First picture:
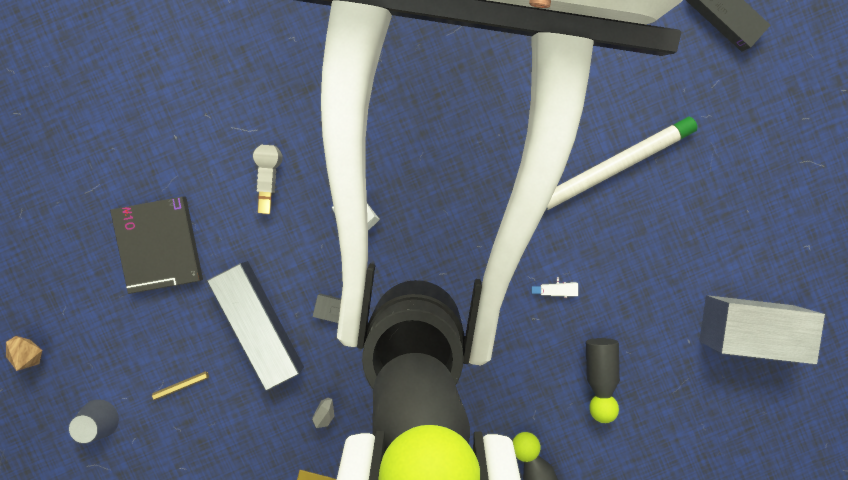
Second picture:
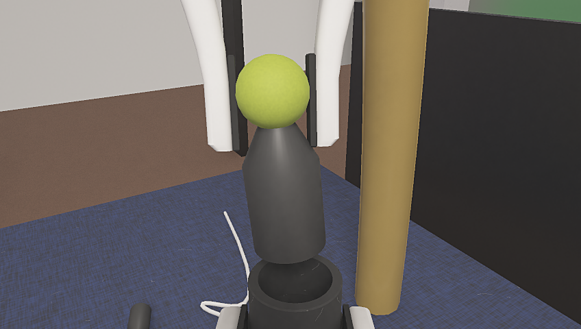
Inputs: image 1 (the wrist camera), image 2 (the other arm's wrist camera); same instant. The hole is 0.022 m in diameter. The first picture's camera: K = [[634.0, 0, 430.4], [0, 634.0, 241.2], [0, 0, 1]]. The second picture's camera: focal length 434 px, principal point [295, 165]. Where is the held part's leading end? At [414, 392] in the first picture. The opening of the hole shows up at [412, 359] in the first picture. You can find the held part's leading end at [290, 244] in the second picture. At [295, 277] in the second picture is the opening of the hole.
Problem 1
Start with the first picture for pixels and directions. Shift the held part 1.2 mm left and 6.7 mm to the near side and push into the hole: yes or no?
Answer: No. Swing the held part's rear end 5 deg left, pivoting on its leading end. Then make that move, and guide it straight in.
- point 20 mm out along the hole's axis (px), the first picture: [410, 381]
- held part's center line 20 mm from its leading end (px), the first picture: [419, 422]
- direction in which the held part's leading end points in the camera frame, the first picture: [-0.09, -0.12, 0.99]
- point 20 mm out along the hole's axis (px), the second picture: [295, 218]
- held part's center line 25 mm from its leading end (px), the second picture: [281, 167]
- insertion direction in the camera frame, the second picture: [0.00, 0.92, 0.40]
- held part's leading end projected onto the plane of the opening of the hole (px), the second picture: [290, 263]
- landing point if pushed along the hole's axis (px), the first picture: [414, 384]
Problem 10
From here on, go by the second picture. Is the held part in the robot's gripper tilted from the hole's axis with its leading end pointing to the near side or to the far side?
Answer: near side
